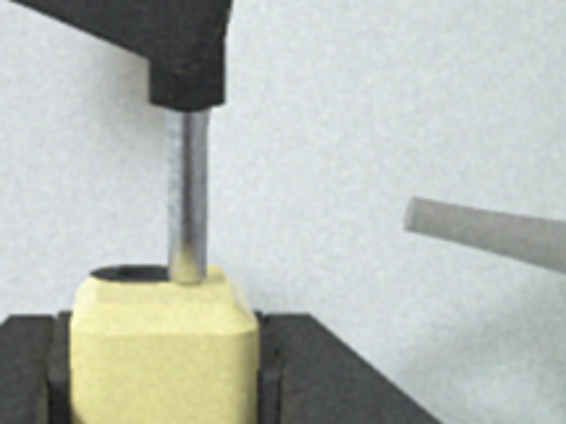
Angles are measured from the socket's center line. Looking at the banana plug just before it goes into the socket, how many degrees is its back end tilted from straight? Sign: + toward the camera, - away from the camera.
+7.5°

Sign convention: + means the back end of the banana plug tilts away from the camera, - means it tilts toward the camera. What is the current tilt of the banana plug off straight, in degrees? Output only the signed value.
-7.5

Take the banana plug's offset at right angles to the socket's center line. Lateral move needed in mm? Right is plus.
-4.9 mm

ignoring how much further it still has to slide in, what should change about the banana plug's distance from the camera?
make it farther

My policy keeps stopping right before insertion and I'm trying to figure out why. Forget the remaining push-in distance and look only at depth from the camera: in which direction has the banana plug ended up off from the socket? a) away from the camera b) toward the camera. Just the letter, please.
b
